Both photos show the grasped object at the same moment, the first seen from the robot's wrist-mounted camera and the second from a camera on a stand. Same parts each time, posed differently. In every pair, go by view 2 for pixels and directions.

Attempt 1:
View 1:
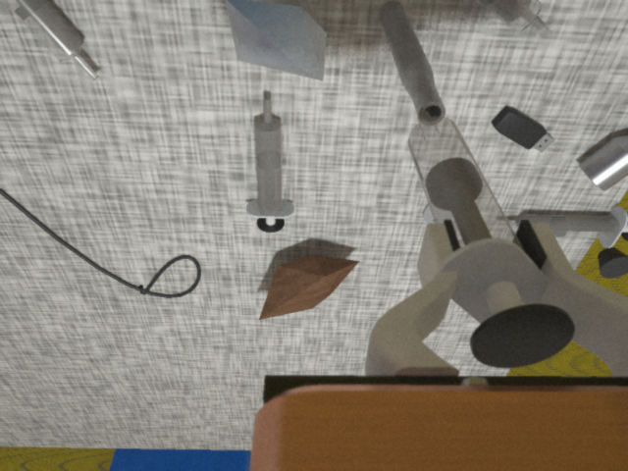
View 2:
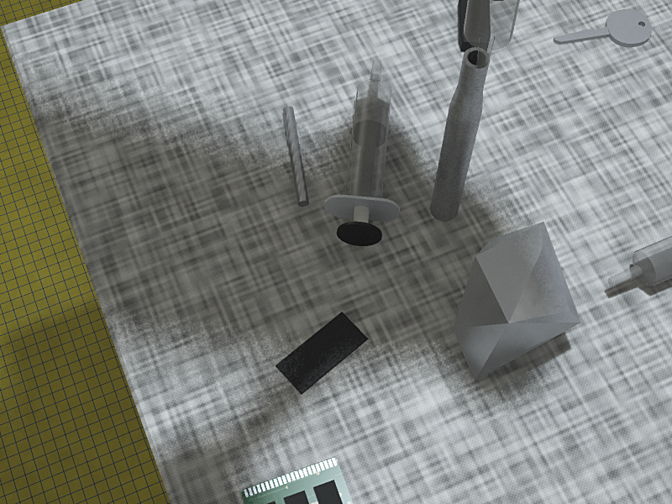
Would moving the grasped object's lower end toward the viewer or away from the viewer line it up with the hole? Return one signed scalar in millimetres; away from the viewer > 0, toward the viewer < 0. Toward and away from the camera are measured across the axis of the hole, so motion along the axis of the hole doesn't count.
+2.6
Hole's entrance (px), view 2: (476, 57)
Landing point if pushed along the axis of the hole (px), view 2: (482, 64)
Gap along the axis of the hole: 0.2 mm

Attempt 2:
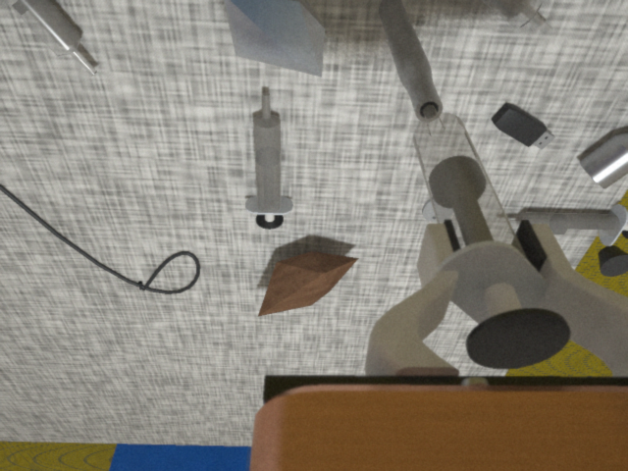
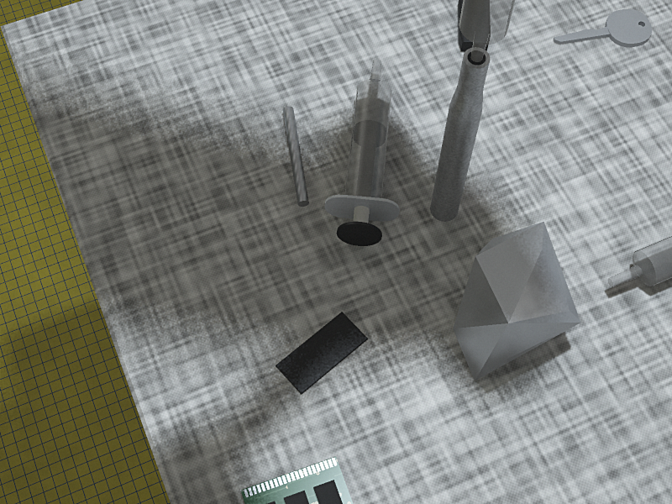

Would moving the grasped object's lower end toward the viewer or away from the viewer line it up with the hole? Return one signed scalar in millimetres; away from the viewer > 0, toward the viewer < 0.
0.0
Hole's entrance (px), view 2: (476, 57)
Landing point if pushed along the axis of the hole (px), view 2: (476, 57)
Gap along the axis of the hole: 0.1 mm

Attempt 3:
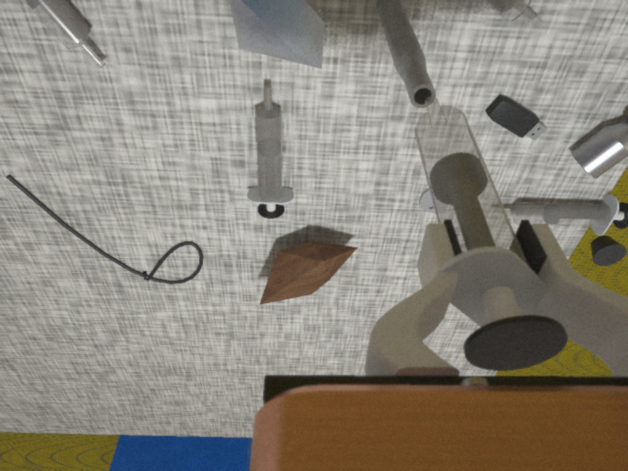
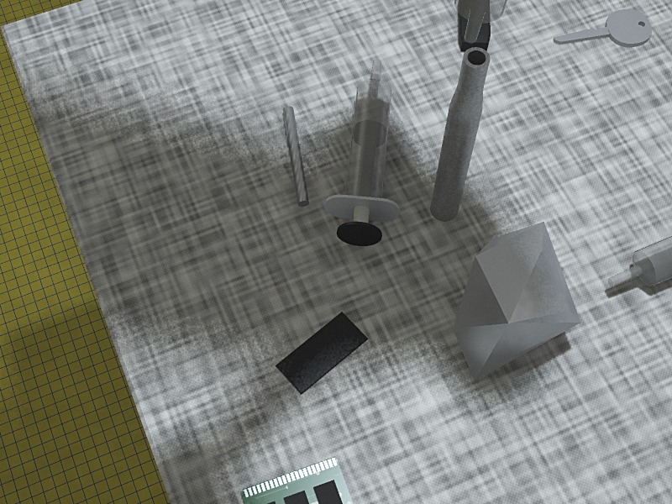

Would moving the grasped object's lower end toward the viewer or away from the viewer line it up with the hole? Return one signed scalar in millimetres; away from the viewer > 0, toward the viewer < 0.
+3.3
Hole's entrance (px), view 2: (476, 57)
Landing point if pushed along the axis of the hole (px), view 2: (465, 62)
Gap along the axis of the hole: 14.5 mm

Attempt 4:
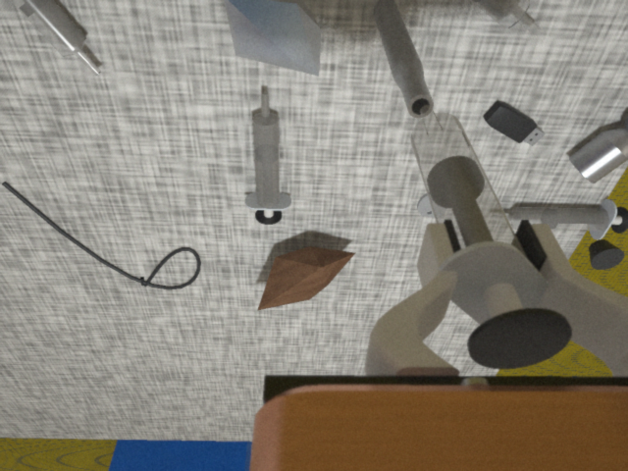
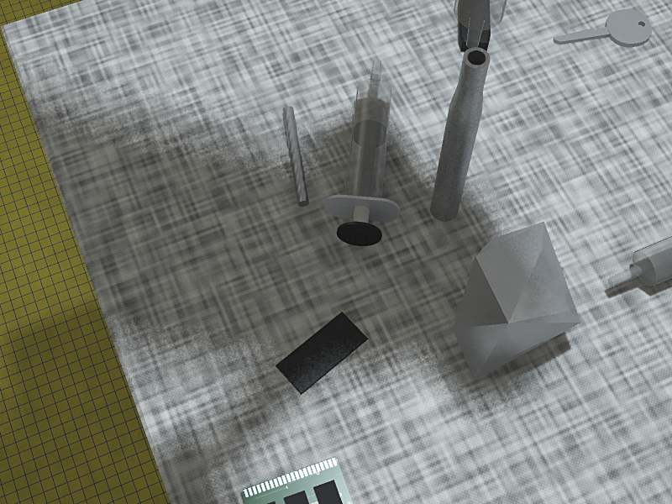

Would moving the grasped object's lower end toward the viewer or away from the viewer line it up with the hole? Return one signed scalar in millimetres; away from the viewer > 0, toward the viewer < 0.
+2.6
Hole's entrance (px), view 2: (476, 57)
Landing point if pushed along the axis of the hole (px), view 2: (468, 61)
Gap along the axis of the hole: 10.5 mm
